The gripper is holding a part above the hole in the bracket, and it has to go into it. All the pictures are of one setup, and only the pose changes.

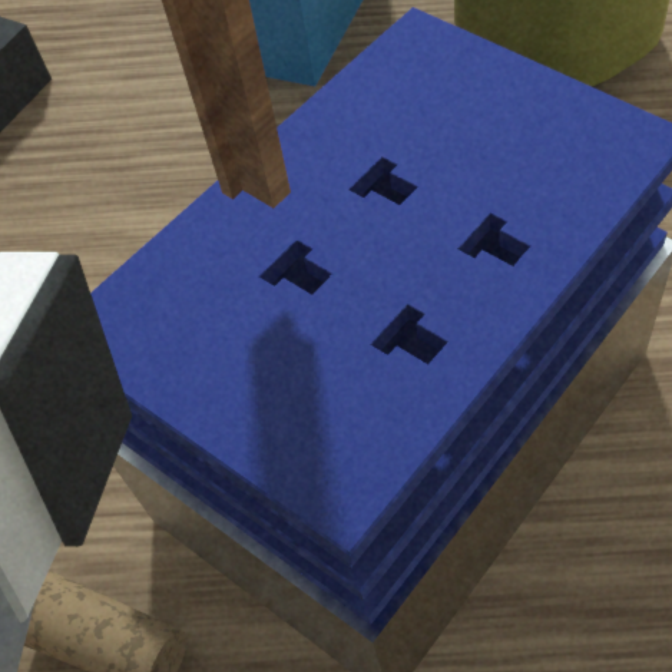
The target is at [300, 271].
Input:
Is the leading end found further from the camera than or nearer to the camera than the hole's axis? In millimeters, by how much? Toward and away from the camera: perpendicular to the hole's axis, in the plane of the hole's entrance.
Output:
3.4 mm further

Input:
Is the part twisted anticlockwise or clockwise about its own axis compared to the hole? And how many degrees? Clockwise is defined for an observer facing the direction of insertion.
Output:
0°

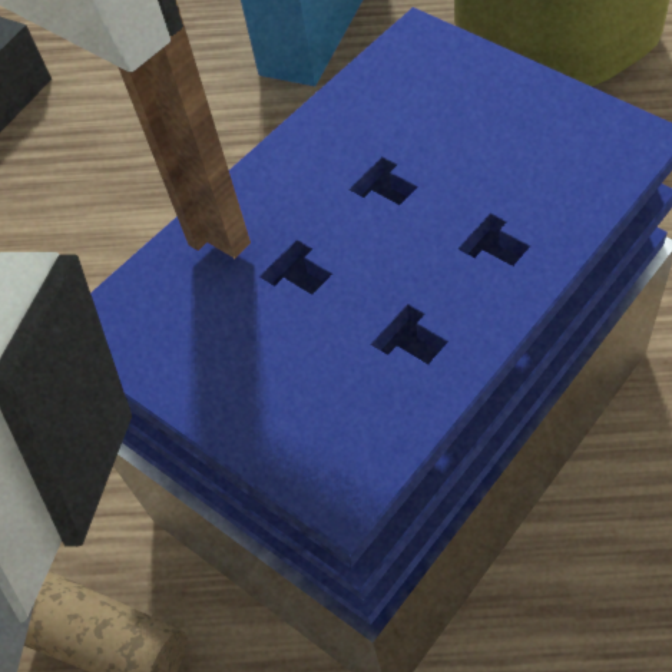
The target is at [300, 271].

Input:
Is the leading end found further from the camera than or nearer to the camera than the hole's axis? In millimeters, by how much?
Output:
8.3 mm further

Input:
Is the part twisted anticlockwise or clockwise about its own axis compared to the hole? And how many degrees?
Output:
1° anticlockwise

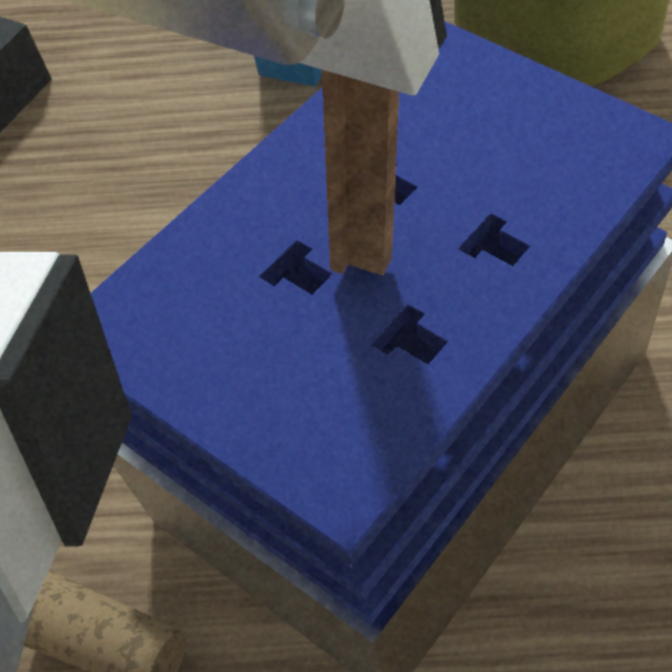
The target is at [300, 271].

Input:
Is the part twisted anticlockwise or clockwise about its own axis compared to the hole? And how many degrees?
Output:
17° anticlockwise

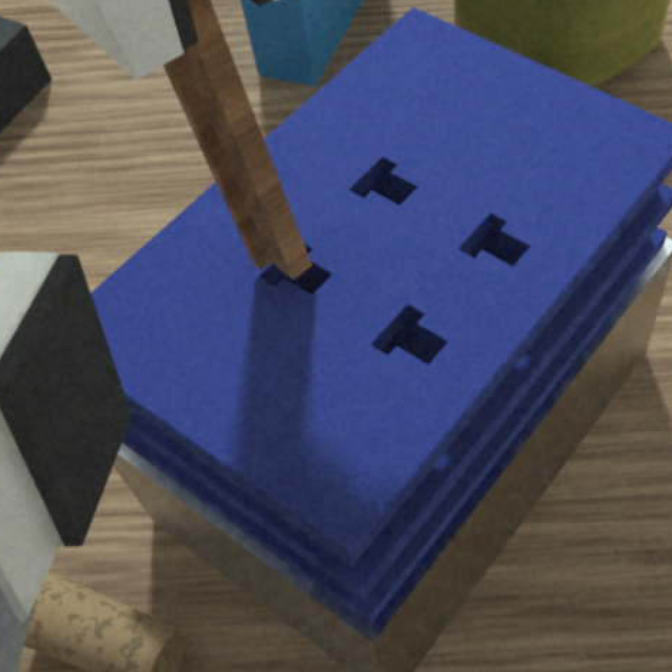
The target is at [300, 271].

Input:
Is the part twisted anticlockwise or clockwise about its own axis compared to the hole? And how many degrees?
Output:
11° clockwise

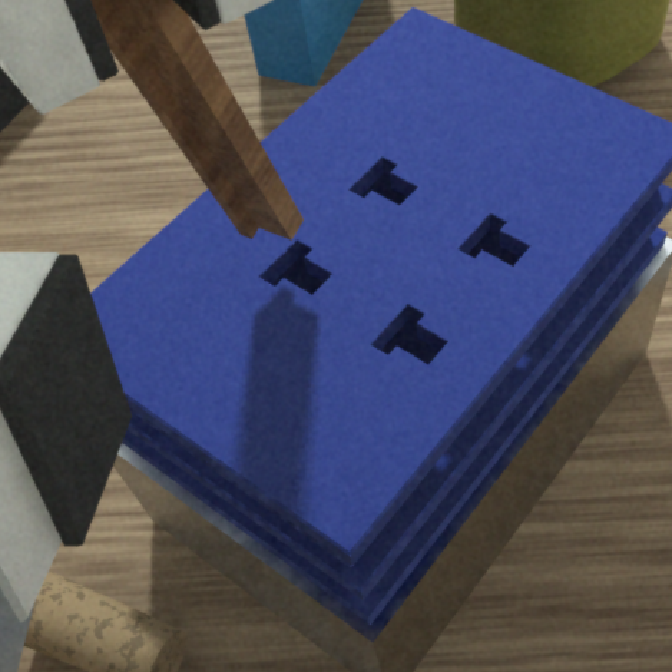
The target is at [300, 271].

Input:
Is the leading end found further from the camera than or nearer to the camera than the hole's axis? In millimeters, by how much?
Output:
2.3 mm further

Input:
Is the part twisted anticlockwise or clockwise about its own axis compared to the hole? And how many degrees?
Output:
8° anticlockwise

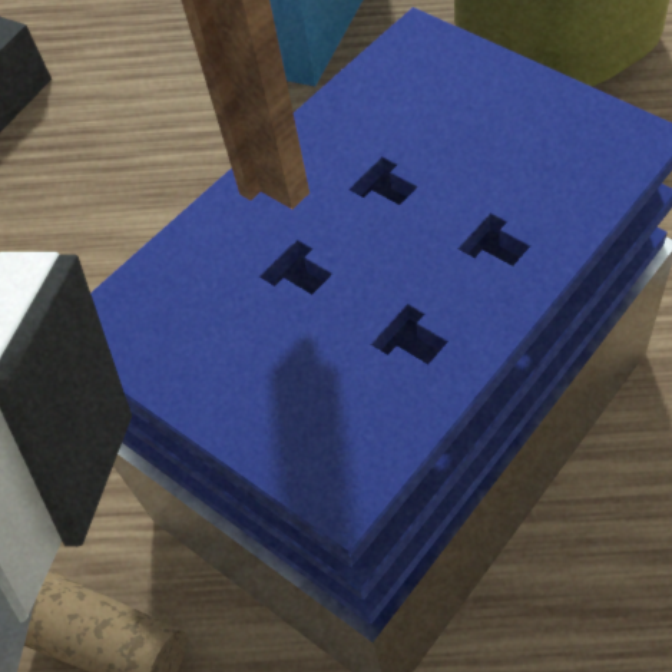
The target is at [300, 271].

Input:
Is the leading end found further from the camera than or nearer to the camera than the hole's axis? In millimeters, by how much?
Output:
0.0 mm

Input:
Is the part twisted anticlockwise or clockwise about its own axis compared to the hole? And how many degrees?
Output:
0°

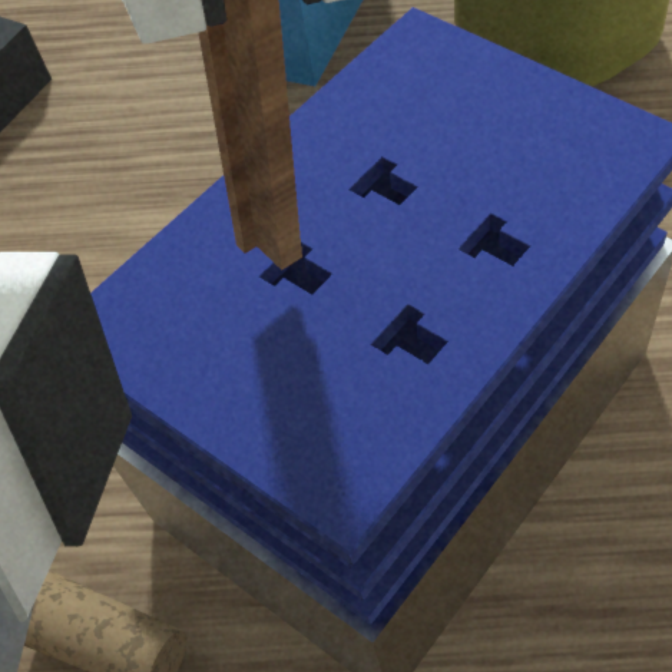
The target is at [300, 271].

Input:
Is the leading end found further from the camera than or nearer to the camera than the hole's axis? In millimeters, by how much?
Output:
2.6 mm nearer

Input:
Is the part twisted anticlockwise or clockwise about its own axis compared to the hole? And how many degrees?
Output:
10° clockwise

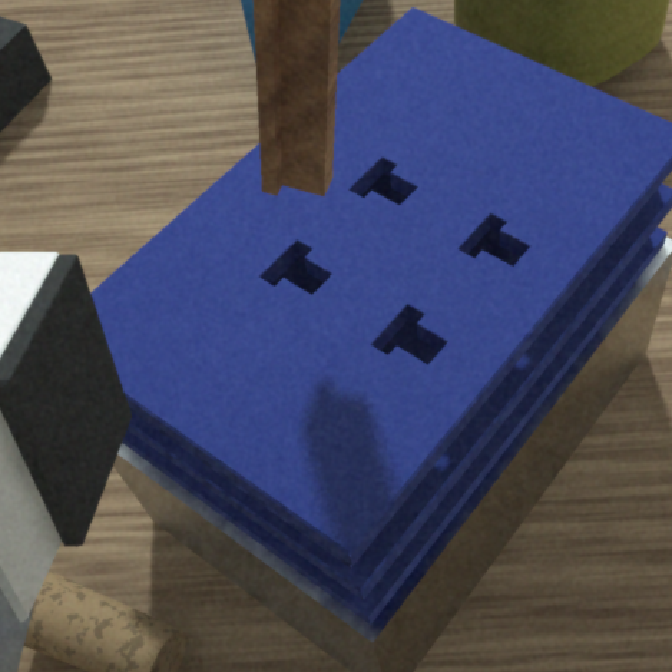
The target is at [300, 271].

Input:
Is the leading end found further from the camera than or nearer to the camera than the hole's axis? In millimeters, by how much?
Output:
3.5 mm nearer

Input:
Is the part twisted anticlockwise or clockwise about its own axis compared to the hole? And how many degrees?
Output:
22° anticlockwise
